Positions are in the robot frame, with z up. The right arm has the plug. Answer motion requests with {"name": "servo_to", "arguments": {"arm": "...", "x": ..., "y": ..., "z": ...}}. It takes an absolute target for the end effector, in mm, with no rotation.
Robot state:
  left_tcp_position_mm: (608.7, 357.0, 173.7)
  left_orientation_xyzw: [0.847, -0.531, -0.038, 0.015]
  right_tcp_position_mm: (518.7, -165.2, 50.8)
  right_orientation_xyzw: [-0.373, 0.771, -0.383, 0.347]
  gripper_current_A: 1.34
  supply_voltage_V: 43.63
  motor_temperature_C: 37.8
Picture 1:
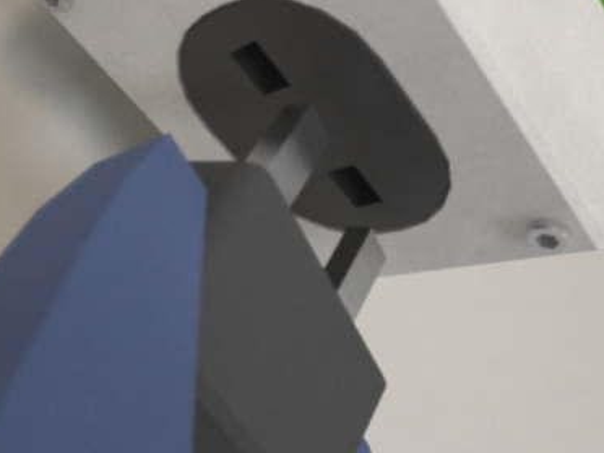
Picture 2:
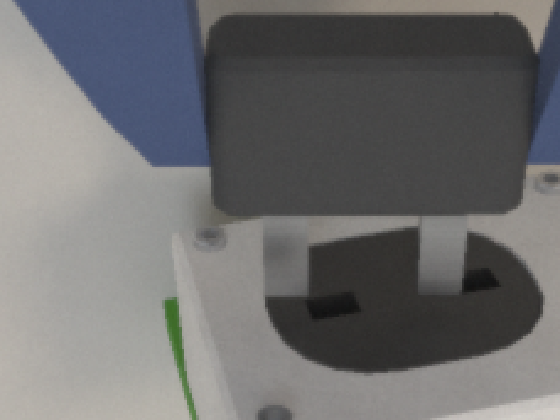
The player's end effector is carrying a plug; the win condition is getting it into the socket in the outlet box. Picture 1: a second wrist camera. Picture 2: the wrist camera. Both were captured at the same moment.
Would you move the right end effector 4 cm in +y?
{"name": "servo_to", "arguments": {"arm": "right", "x": 518.7, "y": -125.2, "z": 50.8}}
